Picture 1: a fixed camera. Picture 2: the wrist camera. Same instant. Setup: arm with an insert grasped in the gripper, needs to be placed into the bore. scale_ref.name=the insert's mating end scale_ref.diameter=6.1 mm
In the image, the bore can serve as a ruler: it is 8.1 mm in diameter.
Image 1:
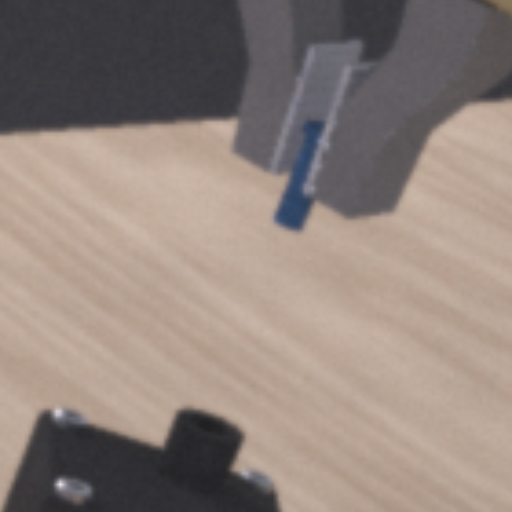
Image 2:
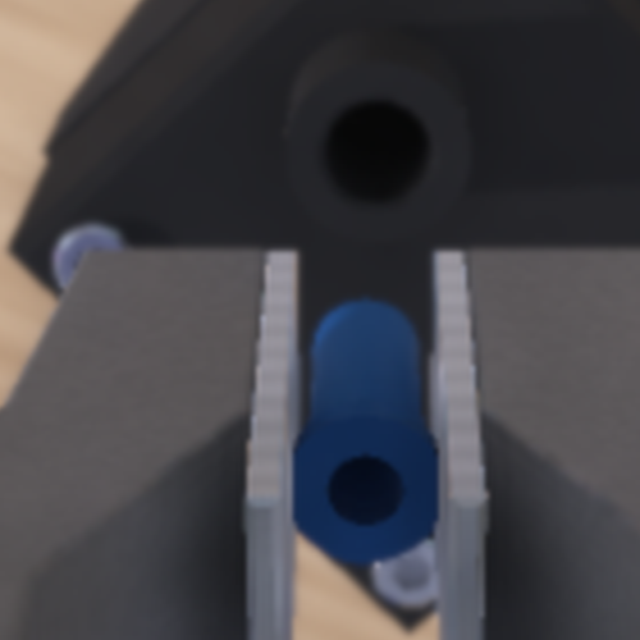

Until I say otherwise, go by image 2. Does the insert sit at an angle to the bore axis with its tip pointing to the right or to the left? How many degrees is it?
0°
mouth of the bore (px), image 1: (210, 424)
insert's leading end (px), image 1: (287, 225)
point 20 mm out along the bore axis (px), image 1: (247, 332)
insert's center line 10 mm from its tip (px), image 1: (307, 176)
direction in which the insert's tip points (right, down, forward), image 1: [-0.32, 0.88, 0.34]
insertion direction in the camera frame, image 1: [-0.32, 0.88, 0.34]
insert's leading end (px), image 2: (365, 349)
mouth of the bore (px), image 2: (378, 153)
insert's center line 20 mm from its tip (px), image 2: (365, 490)
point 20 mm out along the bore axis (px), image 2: (379, 236)
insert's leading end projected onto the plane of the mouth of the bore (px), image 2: (366, 149)
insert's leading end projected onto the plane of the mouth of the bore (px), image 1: (208, 422)
